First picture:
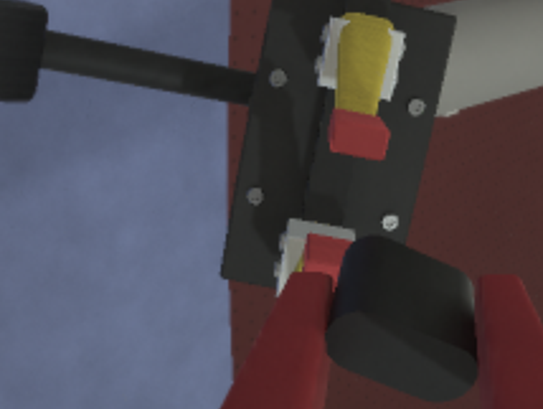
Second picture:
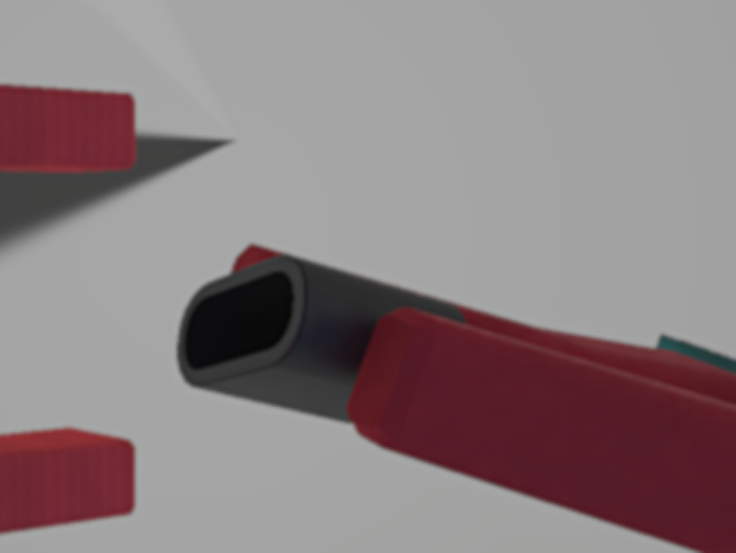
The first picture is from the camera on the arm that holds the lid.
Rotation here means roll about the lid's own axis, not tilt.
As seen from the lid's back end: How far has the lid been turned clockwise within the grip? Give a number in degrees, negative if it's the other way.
26
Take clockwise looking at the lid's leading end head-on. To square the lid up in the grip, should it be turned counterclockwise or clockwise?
clockwise
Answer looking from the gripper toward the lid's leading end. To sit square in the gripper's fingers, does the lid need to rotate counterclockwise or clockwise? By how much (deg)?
26° counterclockwise
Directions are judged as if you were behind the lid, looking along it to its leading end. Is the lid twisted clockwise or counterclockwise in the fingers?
clockwise
